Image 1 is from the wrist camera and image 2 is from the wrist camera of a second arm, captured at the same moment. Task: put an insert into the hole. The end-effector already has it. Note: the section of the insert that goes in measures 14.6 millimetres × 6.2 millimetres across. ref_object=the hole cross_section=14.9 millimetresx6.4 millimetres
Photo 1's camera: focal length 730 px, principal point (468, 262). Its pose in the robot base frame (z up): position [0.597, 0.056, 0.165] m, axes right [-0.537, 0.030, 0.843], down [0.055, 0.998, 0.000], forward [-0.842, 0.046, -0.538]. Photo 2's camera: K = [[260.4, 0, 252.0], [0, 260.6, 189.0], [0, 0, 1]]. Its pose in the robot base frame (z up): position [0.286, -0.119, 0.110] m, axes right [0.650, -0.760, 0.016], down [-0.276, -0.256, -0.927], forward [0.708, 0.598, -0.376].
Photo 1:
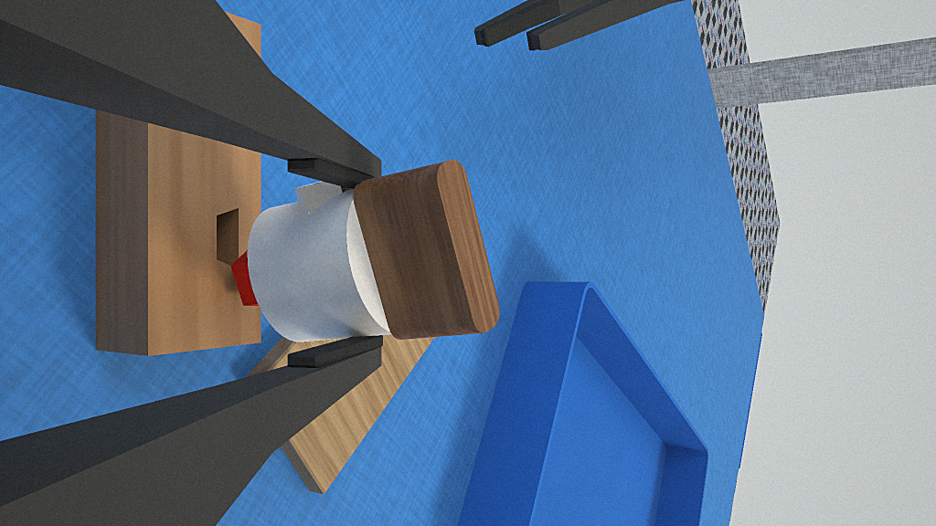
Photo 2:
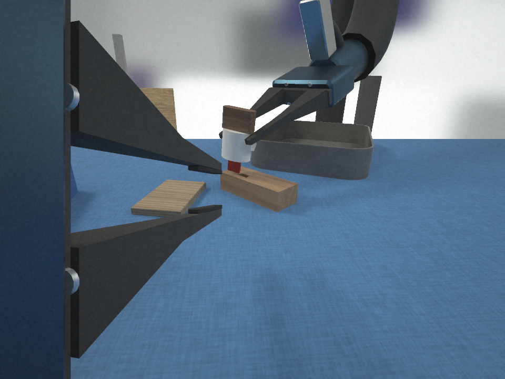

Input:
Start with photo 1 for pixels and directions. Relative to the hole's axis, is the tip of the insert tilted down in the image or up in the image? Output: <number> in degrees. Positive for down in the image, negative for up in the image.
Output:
7
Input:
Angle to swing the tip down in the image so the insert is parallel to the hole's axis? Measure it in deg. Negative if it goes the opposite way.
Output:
-7
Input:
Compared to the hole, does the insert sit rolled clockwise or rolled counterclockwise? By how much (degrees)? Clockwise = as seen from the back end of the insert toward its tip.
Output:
16 deg counterclockwise
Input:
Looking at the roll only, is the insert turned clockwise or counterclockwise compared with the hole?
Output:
counterclockwise
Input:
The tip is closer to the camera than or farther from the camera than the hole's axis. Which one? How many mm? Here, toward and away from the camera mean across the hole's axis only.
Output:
2.8 mm farther
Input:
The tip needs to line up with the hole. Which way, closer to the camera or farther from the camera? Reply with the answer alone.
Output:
closer
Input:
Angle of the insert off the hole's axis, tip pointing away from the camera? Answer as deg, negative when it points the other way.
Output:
0
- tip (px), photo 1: (245, 281)
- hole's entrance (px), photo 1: (227, 237)
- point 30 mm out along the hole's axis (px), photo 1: (318, 235)
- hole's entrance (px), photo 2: (243, 175)
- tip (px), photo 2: (234, 170)
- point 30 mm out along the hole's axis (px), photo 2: (243, 147)
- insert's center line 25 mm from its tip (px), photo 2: (236, 148)
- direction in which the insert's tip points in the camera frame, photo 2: [-0.10, 0.89, 0.45]
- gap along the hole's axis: 3.0 mm
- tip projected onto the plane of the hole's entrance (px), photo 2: (234, 173)
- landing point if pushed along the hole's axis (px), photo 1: (237, 281)
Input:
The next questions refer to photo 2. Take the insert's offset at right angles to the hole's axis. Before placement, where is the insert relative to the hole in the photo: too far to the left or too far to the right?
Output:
It's too far to the left.
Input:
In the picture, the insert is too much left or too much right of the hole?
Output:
Too much left
